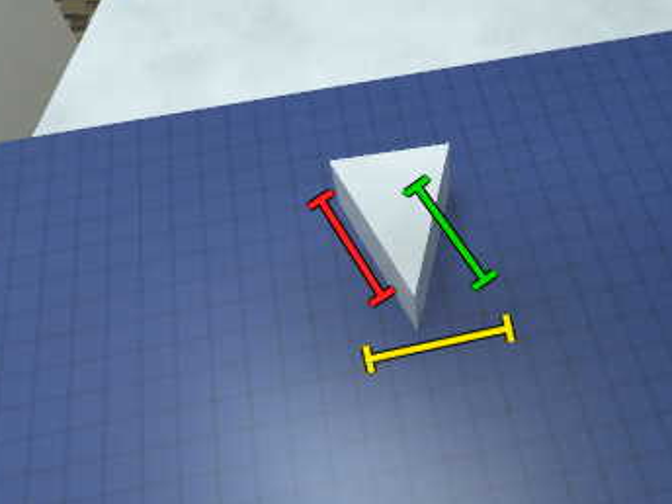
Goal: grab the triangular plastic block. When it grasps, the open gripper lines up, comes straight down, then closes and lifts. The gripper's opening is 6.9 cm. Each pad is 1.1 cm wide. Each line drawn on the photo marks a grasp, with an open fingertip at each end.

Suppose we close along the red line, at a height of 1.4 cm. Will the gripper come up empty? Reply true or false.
true
